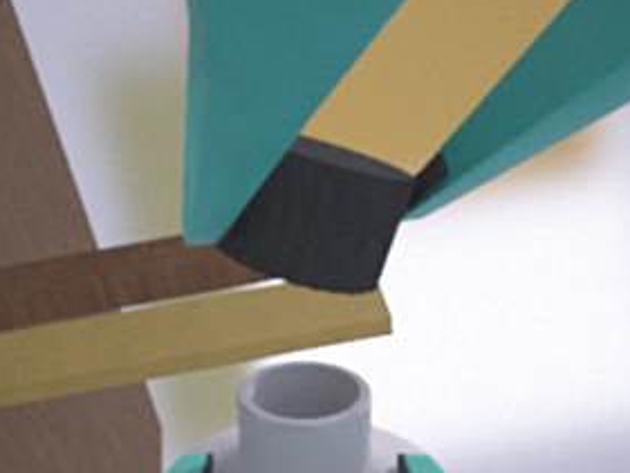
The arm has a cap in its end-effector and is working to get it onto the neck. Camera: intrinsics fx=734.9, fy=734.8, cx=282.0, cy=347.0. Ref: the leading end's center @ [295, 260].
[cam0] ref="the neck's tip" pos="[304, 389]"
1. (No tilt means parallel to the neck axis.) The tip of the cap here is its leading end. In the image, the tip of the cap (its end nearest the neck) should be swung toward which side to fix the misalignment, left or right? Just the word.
right

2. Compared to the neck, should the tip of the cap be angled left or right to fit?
Right.

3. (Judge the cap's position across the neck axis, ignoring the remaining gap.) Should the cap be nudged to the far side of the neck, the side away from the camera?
No

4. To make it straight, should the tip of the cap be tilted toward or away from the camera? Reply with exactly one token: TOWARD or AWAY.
AWAY
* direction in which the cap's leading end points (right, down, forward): [-0.27, 0.89, 0.36]
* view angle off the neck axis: 60°
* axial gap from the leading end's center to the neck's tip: 30.7 mm
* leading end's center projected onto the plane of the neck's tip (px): [297, 386]
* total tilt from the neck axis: 17°
